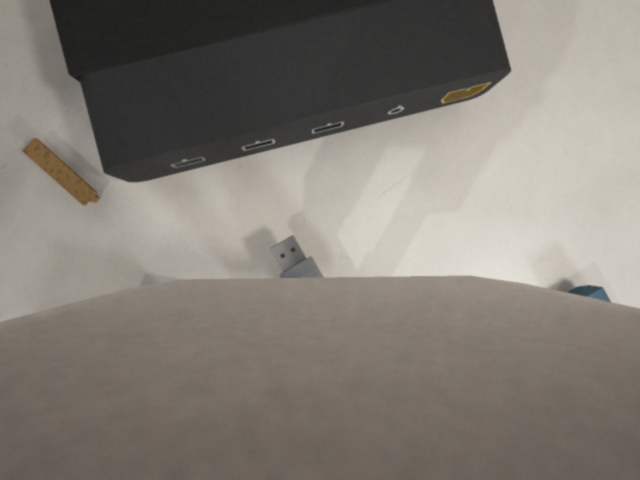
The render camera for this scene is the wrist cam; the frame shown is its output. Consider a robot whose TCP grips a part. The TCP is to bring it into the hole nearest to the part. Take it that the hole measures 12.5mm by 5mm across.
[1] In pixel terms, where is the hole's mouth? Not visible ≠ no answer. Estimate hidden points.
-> [258, 144]
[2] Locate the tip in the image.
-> [281, 241]
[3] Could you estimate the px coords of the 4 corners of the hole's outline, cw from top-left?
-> [243, 146], [272, 139], [272, 143], [245, 149]
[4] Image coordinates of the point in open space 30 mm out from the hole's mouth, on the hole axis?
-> [275, 211]
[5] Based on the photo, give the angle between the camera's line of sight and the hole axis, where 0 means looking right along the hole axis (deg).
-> 74°
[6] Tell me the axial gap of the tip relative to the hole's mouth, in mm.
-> 43.5 mm
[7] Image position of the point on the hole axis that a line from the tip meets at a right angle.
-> [283, 240]
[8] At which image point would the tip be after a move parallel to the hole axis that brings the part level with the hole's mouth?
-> [257, 147]
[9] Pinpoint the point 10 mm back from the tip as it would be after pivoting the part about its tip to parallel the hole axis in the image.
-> [287, 263]
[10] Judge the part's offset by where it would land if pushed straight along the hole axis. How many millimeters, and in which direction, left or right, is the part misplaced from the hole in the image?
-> 0.9 mm, left
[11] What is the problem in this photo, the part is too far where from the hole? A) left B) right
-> A
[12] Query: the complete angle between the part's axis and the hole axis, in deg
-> 15°
